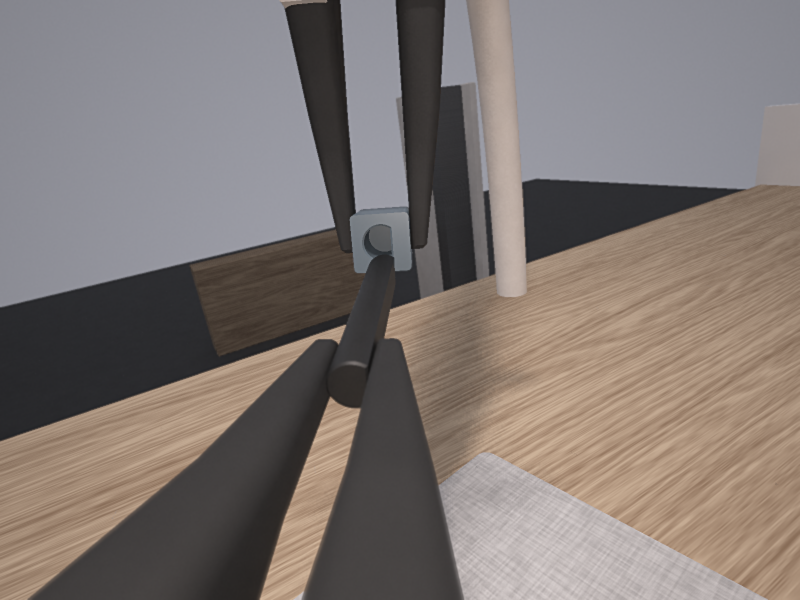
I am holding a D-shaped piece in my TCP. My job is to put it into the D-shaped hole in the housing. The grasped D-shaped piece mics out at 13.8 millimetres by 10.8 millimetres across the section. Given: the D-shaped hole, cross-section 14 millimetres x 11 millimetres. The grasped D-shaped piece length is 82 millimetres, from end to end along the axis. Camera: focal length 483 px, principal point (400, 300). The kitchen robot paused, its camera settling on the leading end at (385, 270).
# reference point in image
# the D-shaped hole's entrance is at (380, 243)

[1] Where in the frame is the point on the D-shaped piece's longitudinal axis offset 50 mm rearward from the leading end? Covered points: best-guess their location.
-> (369, 327)
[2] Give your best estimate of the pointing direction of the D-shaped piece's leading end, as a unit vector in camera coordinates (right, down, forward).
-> [0.07, -0.40, 0.91]
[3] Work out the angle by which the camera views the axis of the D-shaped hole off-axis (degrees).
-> 9°
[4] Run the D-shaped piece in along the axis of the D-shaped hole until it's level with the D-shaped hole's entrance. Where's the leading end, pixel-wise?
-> (386, 267)
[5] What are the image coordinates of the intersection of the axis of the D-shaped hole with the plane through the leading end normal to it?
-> (379, 245)
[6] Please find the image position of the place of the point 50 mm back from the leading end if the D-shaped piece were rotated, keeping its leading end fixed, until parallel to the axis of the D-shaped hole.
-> (374, 303)
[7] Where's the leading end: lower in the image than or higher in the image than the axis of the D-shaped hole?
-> lower
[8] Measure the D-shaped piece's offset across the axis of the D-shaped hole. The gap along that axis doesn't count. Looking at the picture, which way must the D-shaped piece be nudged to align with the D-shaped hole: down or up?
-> Up
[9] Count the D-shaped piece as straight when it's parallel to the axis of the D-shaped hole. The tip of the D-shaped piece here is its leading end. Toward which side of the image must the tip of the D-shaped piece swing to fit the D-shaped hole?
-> Left
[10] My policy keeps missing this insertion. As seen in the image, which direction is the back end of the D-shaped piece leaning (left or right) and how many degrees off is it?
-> Left, 2 degrees
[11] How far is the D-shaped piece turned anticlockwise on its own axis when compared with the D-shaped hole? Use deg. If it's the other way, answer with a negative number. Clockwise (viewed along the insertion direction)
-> -2
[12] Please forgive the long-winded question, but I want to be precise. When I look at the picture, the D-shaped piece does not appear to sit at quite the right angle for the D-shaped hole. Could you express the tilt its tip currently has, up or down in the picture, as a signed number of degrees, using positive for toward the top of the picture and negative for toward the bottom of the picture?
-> +9°
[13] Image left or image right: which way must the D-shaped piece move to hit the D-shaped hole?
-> Image left
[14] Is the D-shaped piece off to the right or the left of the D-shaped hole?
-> It's off to the right.
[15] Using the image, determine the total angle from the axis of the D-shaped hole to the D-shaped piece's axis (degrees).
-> 9°
